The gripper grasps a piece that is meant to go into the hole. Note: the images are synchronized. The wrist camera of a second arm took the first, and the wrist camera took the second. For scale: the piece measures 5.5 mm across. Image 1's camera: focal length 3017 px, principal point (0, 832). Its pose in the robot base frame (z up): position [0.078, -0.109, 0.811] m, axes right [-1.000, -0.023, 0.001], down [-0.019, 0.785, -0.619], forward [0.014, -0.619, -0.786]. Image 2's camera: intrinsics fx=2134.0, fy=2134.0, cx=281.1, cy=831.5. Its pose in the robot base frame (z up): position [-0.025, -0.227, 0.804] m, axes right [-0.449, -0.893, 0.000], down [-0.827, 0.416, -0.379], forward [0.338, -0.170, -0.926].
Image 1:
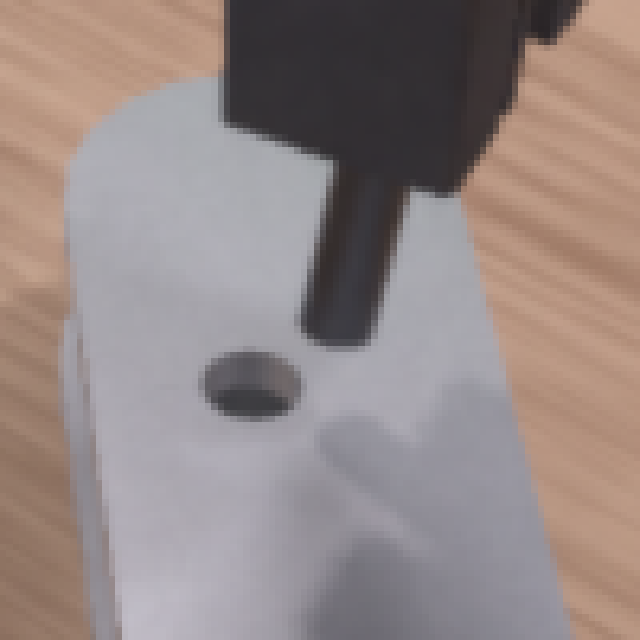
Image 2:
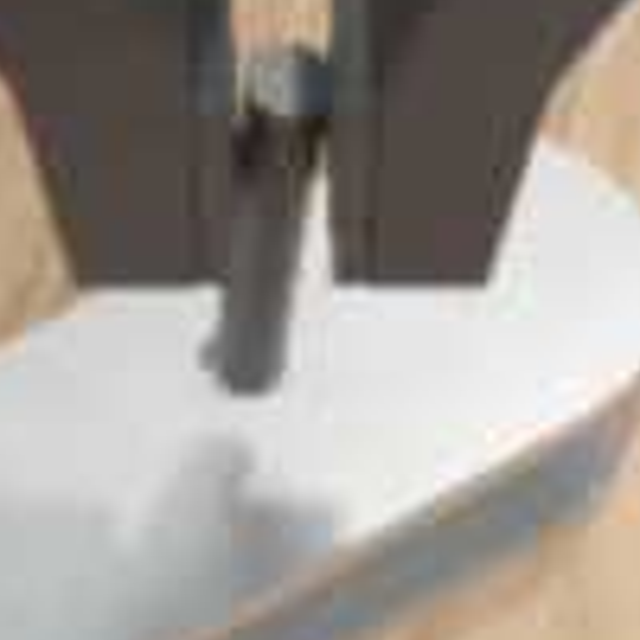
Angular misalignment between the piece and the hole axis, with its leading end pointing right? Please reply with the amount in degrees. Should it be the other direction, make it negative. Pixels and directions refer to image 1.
-5
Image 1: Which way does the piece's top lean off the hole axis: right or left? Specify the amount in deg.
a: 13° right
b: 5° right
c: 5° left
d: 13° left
b
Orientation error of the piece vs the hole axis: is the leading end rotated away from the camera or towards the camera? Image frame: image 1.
Towards
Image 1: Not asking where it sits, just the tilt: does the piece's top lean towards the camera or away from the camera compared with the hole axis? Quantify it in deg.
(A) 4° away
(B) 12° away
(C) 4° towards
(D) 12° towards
A
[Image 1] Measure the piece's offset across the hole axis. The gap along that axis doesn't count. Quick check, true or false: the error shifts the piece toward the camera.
True
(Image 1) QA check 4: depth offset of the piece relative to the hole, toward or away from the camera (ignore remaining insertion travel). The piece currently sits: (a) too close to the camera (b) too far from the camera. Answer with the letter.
a
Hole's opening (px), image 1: (252, 385)
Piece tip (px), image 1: (336, 324)
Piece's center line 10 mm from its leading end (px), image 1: (364, 206)
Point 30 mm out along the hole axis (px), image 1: (283, 38)
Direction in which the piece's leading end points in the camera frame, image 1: [-0.10, 0.66, 0.75]
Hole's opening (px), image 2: (243, 362)
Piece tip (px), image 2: (246, 365)
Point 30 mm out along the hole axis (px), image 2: (235, 98)
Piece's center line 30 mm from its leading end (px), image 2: (285, 111)
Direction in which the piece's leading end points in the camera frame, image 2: [-0.09, 0.31, 0.94]
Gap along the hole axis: 8 mm
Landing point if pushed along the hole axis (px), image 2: (248, 423)
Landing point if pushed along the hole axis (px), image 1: (326, 407)
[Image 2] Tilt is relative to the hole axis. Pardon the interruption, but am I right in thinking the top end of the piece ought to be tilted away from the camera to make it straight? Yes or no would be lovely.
Yes
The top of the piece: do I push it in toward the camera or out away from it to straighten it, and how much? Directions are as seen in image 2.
Out away from the camera, 4 degrees
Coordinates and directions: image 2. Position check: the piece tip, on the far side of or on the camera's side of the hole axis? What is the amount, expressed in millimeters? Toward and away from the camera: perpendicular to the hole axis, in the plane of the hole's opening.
Camera's side, 6 mm
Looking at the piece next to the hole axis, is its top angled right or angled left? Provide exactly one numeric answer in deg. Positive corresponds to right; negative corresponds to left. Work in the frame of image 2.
5
